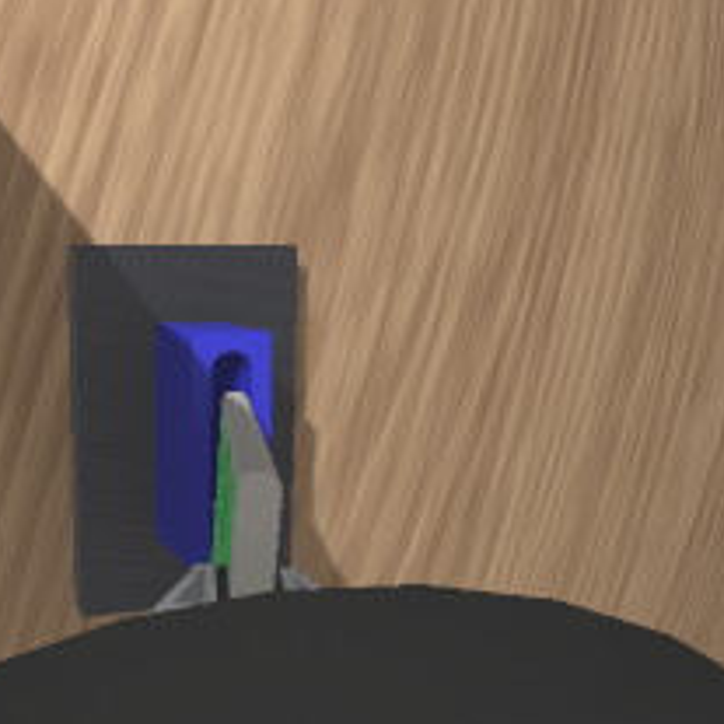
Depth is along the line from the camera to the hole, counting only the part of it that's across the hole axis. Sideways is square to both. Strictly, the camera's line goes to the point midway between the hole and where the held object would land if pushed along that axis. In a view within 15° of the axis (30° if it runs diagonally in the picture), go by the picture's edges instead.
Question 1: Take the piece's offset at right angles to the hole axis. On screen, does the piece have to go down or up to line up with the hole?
Up
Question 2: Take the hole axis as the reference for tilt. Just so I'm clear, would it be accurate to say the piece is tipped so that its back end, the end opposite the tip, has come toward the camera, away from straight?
Yes
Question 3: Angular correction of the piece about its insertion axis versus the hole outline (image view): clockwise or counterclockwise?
counterclockwise
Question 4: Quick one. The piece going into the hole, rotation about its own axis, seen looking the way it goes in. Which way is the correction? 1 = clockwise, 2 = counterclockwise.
2
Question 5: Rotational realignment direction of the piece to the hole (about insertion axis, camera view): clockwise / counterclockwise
counterclockwise
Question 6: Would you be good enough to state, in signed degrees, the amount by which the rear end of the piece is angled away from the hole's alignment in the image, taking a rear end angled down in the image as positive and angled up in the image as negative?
+9°
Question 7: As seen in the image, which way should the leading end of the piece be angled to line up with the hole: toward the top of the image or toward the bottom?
bottom
